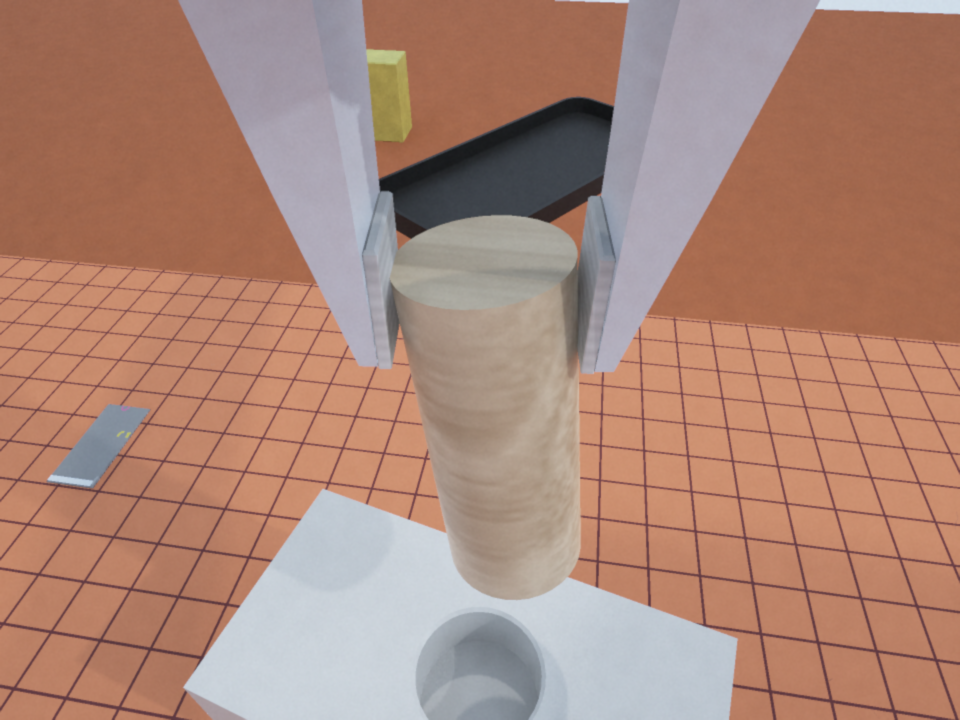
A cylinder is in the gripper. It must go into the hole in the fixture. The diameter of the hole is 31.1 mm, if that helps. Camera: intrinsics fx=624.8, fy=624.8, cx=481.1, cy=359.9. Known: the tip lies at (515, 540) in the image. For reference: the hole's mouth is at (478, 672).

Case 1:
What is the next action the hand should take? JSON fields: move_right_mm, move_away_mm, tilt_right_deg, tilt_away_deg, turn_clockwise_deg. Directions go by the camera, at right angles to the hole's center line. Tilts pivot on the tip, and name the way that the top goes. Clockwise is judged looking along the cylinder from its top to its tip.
{"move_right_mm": -8.0, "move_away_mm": -14.7, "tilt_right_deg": 6, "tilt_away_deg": -5, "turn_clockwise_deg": 0}
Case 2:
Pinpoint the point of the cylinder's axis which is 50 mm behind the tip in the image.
(494, 364)
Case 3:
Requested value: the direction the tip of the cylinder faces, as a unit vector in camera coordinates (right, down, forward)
[0.10, 0.78, 0.61]
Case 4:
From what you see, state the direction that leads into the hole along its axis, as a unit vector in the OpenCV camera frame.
[0.01, 0.73, 0.69]
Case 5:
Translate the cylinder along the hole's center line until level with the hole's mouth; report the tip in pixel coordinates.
(511, 614)
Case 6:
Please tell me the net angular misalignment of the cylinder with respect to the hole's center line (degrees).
8 degrees
